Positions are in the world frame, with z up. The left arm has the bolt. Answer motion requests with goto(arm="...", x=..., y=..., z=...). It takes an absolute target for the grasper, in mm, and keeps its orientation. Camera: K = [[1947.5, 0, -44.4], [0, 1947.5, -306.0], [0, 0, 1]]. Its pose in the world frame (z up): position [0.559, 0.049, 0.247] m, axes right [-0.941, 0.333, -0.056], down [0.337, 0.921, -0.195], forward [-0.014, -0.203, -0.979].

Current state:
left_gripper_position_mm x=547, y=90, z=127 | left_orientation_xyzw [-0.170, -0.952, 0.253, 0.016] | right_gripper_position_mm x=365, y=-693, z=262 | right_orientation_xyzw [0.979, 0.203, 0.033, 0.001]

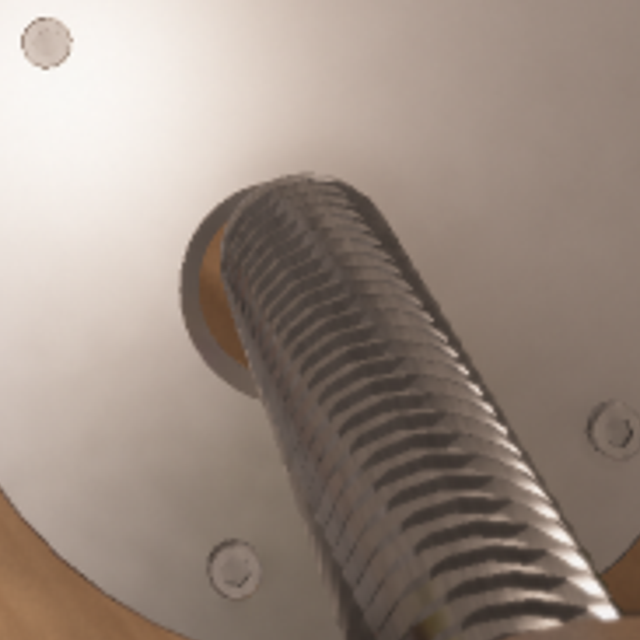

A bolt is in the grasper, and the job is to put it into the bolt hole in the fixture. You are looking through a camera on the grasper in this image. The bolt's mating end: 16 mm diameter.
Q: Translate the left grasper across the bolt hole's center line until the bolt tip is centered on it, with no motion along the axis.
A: goto(arm="left", x=549, y=94, z=127)

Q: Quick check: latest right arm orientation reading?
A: [0.979, 0.203, 0.033, 0.001]
